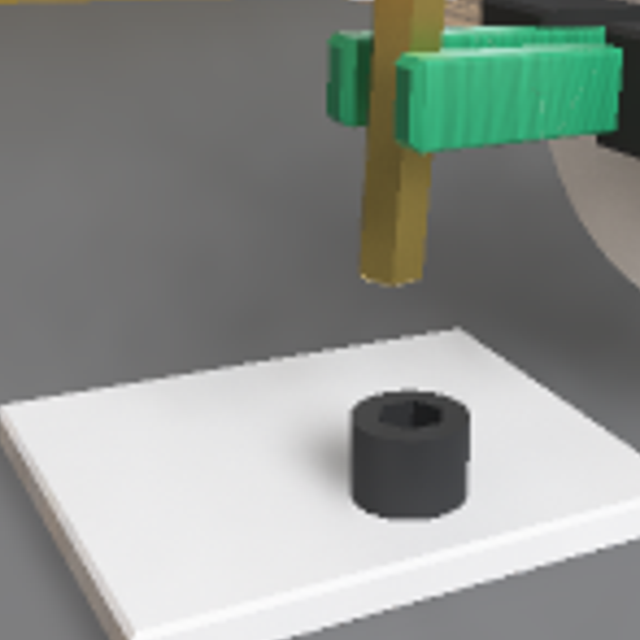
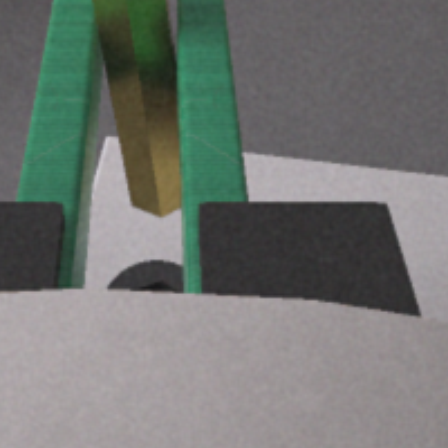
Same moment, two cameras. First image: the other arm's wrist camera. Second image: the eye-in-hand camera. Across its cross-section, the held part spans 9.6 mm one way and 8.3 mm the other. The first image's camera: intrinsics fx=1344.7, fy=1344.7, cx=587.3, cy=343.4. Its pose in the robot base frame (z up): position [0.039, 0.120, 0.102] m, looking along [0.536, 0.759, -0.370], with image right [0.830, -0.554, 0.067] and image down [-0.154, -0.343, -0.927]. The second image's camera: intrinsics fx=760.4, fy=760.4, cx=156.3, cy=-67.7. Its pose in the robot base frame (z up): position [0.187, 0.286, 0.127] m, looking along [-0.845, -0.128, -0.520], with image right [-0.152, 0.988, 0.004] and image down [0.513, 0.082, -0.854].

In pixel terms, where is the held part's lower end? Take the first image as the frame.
(389, 273)
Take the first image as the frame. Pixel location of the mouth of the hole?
(410, 414)
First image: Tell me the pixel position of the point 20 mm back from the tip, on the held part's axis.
(399, 133)
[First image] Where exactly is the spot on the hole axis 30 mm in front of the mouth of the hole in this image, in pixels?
(414, 212)
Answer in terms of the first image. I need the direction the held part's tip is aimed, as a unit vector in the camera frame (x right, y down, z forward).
[-0.13, 0.88, 0.46]
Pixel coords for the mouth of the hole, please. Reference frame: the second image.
(156, 310)
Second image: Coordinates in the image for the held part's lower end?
(162, 192)
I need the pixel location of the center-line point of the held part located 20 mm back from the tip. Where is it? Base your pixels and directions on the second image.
(144, 83)
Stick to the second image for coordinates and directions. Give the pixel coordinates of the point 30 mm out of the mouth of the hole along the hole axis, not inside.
(157, 172)
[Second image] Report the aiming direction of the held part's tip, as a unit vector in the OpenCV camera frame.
[0.11, 0.86, 0.50]
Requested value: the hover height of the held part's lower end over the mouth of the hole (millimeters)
21.8
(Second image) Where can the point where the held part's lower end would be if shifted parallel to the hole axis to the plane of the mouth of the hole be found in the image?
(160, 288)
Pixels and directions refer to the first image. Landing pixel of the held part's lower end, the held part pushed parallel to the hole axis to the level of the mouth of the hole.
(387, 419)
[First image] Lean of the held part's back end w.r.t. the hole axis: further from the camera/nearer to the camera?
nearer
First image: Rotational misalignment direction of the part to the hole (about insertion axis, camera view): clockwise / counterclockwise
counterclockwise
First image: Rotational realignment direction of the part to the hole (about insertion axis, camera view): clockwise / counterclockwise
clockwise
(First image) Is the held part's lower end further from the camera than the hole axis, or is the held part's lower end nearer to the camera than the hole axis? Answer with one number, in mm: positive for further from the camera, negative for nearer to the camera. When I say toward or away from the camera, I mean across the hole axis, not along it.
-1.5
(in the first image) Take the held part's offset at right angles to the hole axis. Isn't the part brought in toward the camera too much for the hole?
Yes
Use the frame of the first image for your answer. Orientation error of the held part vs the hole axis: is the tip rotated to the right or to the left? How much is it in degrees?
3° left
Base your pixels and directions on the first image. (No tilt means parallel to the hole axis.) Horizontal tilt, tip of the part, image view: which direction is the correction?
Right
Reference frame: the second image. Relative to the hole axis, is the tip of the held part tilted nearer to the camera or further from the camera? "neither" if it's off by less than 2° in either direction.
neither
